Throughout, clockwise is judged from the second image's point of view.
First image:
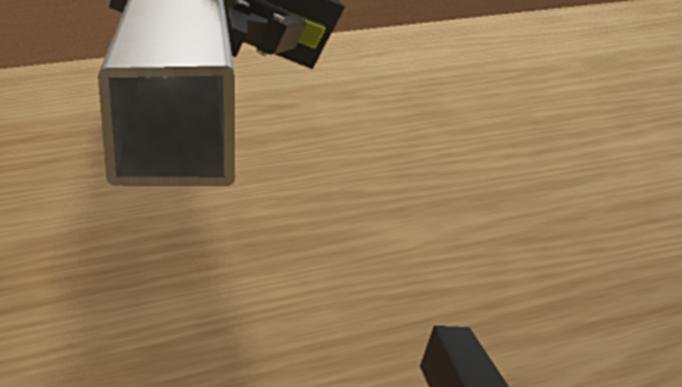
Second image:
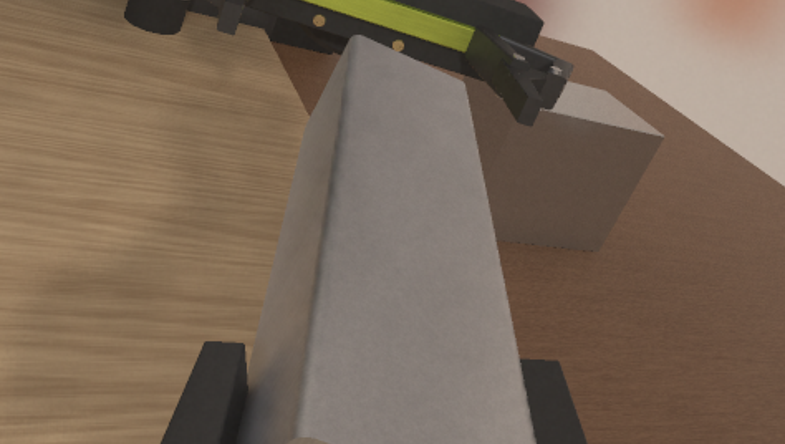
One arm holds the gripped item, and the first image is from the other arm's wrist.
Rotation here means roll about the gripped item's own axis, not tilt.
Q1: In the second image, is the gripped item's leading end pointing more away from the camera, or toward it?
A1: Away
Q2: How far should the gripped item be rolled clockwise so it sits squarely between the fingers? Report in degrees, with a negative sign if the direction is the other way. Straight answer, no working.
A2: -24.2
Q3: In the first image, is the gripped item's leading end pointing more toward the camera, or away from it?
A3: Toward
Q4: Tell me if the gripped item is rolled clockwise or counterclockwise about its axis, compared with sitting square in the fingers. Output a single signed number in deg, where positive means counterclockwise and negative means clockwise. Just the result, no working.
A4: -24.2
